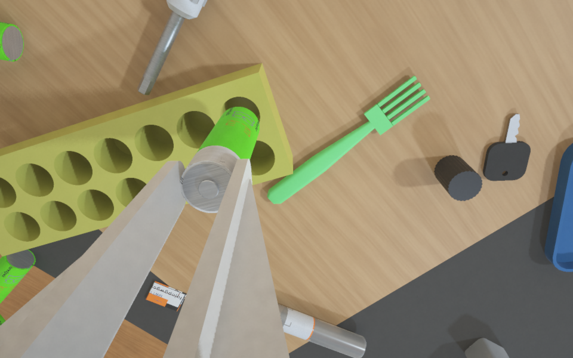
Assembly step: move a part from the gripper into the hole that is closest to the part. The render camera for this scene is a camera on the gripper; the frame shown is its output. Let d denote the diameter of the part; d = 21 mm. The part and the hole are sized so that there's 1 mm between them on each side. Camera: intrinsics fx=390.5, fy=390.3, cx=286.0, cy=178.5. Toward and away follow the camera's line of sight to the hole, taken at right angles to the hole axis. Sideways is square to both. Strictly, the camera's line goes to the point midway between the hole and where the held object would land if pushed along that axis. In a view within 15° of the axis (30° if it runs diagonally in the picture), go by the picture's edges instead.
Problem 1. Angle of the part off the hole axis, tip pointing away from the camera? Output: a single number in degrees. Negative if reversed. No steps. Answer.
-1
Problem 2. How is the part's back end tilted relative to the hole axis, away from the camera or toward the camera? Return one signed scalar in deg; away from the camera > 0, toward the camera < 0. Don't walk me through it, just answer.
1
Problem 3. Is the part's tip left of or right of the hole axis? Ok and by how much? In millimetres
right, 1.5 mm
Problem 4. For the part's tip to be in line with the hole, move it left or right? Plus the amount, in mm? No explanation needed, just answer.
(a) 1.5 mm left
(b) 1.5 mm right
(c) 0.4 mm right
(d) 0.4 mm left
a
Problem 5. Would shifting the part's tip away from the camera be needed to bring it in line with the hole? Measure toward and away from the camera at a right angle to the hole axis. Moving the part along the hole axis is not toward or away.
yes
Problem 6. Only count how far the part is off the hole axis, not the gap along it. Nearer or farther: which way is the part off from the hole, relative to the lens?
Nearer
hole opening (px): [240, 116]
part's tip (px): [239, 126]
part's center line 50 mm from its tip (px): [220, 165]
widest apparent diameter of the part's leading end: 41 px
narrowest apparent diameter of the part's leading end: 38 px
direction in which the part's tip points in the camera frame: [0.05, -0.43, 0.90]
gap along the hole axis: 24.2 mm
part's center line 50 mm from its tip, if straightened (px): [225, 165]
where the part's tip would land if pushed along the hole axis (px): [244, 113]
